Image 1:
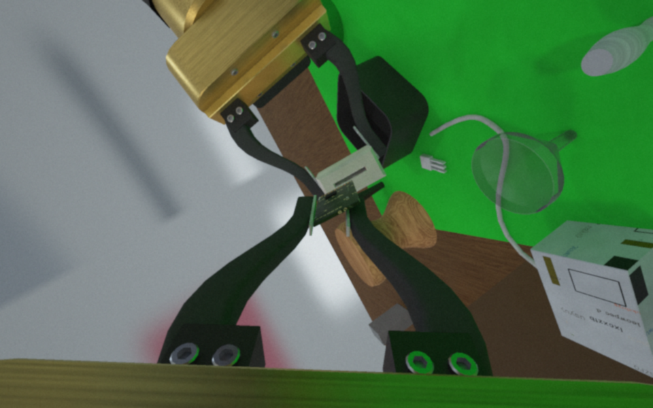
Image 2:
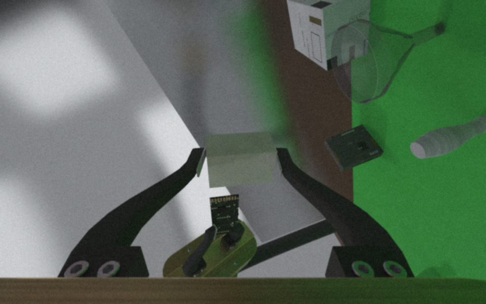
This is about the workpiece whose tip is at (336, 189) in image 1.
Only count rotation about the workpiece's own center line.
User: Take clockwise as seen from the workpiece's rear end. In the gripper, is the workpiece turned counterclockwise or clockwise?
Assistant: counterclockwise

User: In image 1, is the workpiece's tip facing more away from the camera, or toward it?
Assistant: away
